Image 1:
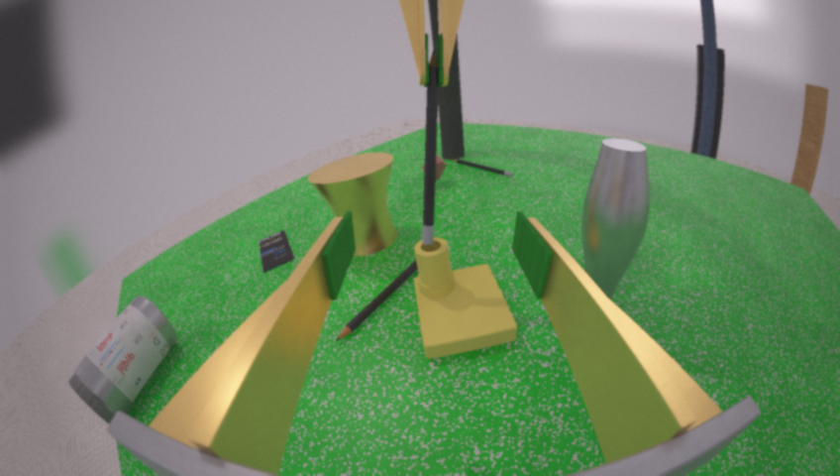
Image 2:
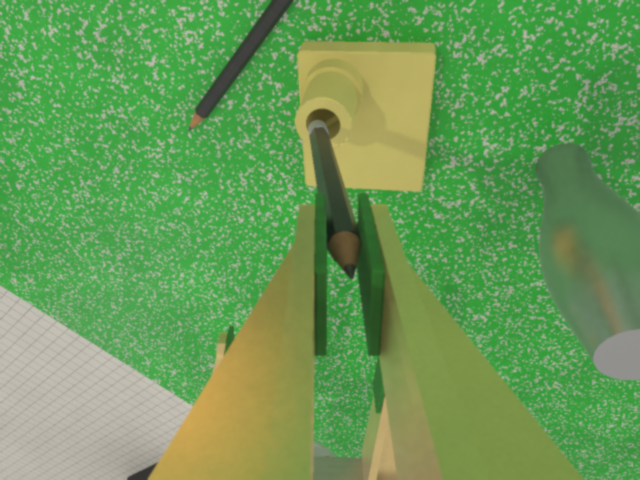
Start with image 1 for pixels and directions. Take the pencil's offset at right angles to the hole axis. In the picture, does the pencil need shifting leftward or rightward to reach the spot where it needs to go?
It needs shifting rightward.
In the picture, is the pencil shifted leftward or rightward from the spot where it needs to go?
It's shifted leftward.
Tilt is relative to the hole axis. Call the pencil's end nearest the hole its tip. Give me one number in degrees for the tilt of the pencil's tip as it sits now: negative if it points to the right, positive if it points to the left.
+11°
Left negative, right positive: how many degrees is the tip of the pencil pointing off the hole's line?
-11°
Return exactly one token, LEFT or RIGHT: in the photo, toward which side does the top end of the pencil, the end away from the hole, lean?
RIGHT
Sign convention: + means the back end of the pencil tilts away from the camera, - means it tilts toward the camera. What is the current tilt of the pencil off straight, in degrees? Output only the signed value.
+17
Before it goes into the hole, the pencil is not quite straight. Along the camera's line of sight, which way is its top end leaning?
Away from the camera
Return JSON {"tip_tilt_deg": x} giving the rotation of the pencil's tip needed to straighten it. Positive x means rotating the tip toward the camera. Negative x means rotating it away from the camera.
{"tip_tilt_deg": -17}
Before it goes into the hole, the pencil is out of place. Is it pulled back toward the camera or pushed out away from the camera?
Pulled back
